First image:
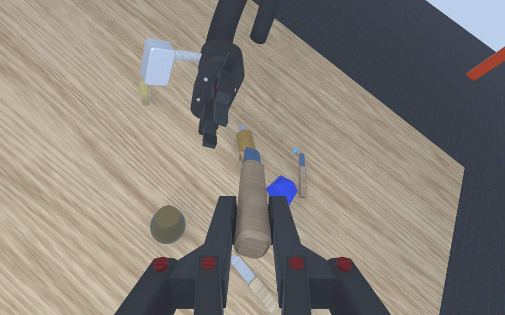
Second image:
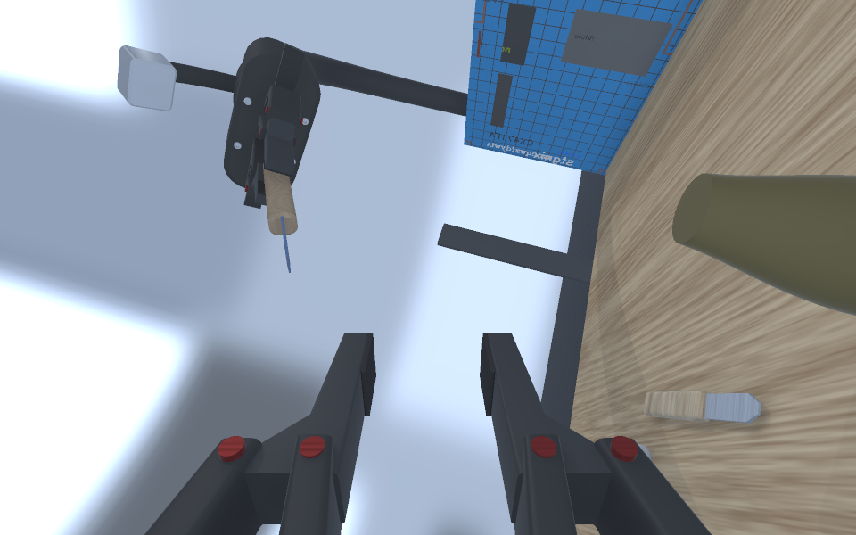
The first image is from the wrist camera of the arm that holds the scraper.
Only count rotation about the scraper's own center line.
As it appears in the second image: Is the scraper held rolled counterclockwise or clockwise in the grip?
counterclockwise
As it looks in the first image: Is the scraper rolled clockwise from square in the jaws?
yes
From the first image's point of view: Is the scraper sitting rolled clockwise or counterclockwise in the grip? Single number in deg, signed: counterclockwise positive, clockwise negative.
-21
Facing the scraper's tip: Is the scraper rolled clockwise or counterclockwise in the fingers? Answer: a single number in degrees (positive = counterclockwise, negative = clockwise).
21
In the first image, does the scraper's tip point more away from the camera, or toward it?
away
